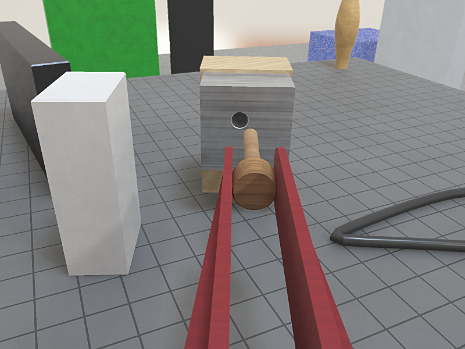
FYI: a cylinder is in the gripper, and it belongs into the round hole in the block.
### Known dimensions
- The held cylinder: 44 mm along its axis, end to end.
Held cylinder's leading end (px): (250, 135)
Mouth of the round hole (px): (239, 120)
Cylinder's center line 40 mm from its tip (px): (254, 184)
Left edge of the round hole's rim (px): (231, 120)
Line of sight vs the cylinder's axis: 23°
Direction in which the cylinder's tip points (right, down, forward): [0.01, -0.47, 0.88]
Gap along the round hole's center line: 19 mm
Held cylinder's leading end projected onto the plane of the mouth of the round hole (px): (248, 118)
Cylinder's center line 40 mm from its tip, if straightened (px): (254, 184)

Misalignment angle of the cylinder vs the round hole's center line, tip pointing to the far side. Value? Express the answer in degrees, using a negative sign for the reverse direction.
0

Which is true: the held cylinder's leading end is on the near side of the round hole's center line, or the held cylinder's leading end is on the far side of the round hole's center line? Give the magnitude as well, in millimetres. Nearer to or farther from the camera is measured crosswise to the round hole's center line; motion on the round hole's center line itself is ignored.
Near side, 1 mm
